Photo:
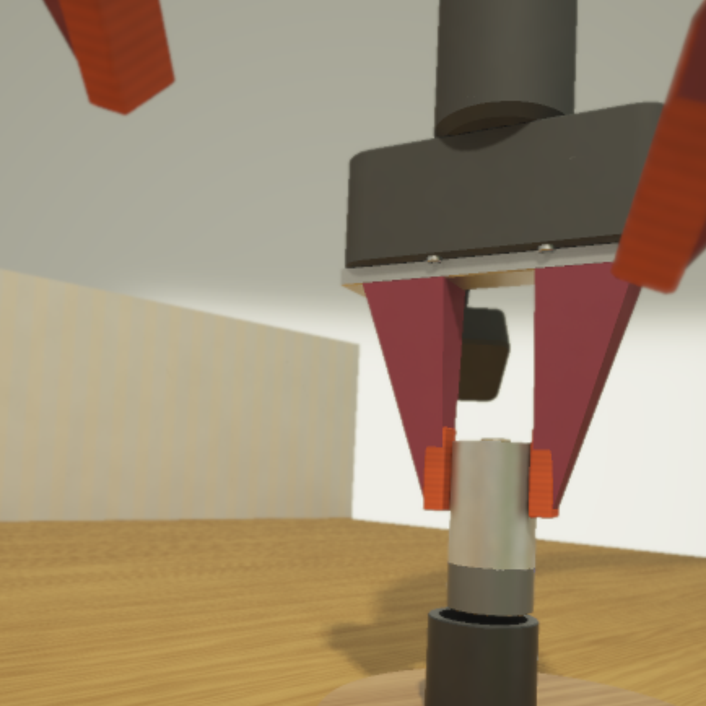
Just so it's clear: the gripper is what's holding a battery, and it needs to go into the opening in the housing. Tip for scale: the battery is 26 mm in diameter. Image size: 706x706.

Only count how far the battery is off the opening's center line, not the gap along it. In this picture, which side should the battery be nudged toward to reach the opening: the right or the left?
It should be nudged toward the left.
